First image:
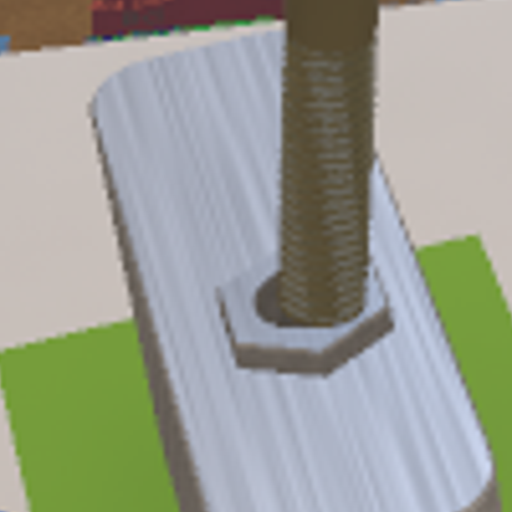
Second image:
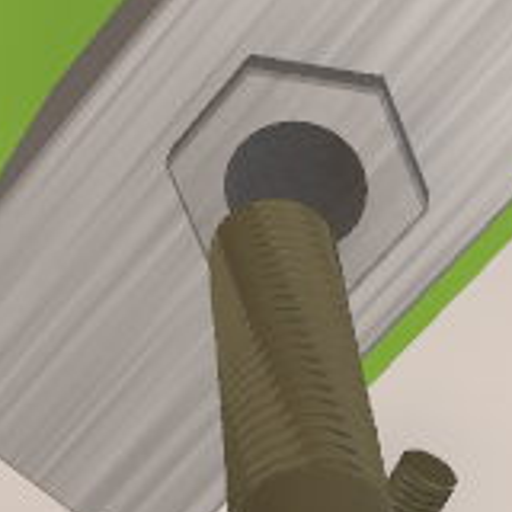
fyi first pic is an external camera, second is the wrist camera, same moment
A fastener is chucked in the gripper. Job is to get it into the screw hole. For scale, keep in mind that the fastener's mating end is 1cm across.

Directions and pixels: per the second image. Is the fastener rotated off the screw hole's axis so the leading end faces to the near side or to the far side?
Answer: Near side

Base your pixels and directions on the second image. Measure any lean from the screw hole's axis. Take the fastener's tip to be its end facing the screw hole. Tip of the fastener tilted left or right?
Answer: Left

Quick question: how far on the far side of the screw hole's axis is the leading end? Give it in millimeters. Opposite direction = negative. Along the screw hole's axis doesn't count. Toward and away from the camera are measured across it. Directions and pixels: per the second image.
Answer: +4.7

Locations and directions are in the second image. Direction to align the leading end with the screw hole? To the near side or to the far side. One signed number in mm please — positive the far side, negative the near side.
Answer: -4.7

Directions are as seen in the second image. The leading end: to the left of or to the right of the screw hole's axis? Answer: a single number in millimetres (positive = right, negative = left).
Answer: -0.7

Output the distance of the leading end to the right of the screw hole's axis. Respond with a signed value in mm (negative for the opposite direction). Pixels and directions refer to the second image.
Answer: -0.7
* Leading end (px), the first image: [322, 302]
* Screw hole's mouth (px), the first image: [302, 296]
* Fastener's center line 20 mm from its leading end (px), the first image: [327, 150]
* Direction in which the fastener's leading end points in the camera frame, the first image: [-0.07, 0.84, 0.54]
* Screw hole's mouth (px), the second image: [295, 188]
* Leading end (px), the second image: [272, 252]
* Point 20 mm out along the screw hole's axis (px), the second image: [273, 297]
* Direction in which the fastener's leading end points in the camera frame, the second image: [0.02, -0.43, 0.90]
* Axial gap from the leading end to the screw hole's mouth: 2.1 mm
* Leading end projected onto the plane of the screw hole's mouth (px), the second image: [274, 241]
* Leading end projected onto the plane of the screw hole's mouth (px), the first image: [324, 317]

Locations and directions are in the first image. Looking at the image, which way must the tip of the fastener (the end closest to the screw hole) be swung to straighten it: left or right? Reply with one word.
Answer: right
